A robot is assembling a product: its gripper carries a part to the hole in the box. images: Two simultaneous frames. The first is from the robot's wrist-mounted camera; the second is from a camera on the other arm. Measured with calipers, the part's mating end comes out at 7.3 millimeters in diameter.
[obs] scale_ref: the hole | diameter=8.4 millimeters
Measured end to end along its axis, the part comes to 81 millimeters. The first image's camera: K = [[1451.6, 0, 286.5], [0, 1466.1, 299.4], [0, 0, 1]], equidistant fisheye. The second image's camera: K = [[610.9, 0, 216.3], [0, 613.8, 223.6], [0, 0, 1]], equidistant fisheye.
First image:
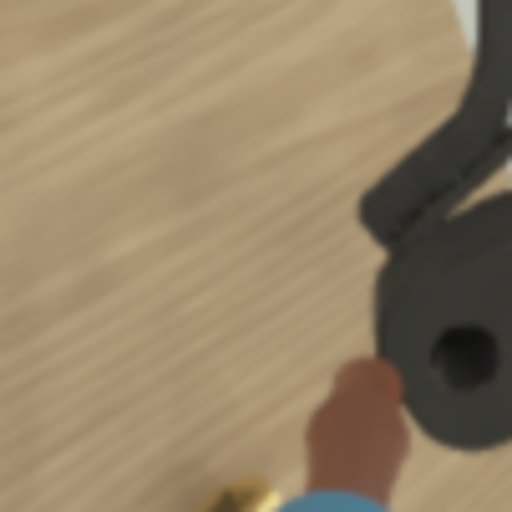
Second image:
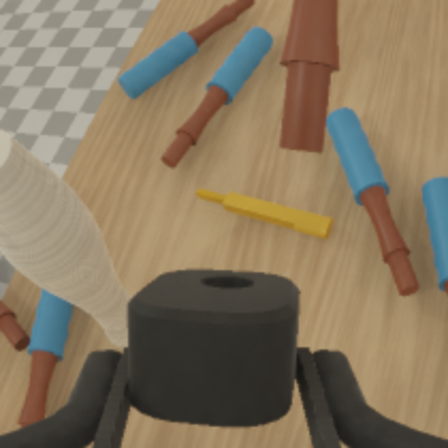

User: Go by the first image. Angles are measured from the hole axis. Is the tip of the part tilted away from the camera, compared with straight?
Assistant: Yes
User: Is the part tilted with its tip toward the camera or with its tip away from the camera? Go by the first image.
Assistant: It's tilted 3° with its tip away from the camera.
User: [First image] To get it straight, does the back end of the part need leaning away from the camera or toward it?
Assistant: Away from the camera
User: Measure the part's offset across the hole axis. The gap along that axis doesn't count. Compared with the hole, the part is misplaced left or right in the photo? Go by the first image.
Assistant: Left
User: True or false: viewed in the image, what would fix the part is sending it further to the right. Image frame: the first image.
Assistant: True
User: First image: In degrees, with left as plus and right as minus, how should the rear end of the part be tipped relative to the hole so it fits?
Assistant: -4°
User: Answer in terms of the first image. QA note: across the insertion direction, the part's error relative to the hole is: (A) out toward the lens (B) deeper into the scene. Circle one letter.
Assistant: A
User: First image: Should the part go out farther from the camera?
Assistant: Yes
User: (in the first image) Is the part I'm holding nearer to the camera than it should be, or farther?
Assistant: It's nearer than it should be.
